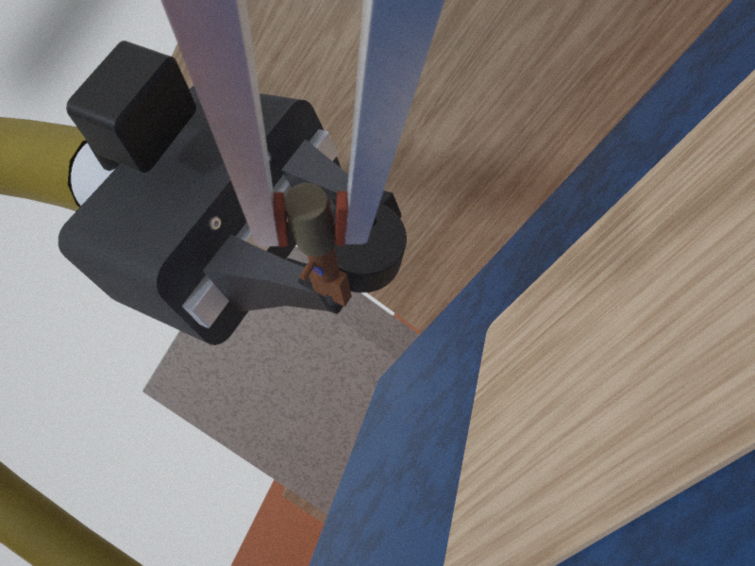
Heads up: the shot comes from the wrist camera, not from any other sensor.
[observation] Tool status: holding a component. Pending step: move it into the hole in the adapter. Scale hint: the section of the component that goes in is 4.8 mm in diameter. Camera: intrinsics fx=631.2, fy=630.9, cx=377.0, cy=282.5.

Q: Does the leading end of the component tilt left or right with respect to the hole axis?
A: right
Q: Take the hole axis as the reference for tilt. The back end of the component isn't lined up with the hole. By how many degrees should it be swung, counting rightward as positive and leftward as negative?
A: +7°
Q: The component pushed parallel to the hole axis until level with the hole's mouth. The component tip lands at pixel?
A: (334, 303)
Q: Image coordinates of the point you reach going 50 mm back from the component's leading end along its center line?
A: (312, 225)
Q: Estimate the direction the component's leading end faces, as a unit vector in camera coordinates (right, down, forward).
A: [0.05, 0.39, 0.92]
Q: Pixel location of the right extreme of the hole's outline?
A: (376, 221)
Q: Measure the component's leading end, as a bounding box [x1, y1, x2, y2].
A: [327, 292, 342, 306]
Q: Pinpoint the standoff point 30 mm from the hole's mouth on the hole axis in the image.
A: (376, 172)
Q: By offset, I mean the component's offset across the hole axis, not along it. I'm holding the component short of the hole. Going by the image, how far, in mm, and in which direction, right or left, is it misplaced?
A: 8.8 mm, left
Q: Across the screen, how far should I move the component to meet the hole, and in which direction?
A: 8.8 mm to the right
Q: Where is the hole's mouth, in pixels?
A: (369, 220)
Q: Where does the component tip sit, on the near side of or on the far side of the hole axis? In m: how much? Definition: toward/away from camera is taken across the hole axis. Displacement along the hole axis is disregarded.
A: near side, 0.0323 m
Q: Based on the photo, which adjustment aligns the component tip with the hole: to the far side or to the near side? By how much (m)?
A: far side, 0.0323 m
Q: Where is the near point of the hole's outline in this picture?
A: (368, 227)
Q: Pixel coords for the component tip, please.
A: (334, 299)
